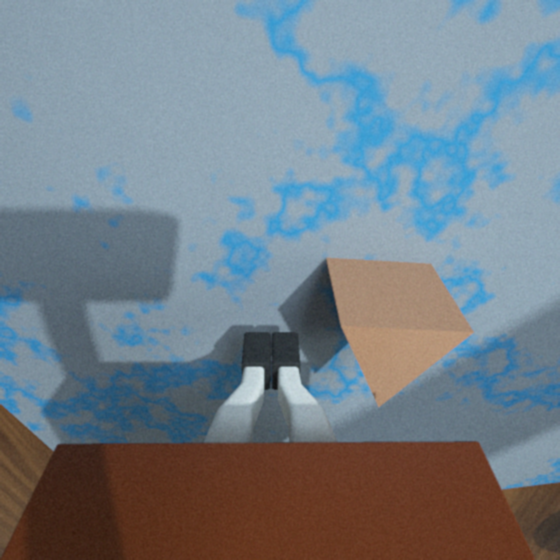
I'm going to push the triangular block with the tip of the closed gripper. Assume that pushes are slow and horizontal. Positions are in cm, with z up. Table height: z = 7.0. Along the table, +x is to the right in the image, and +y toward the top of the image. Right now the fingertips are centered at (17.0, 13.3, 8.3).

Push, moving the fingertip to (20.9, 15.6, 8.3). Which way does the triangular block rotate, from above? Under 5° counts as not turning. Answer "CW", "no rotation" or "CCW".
CW
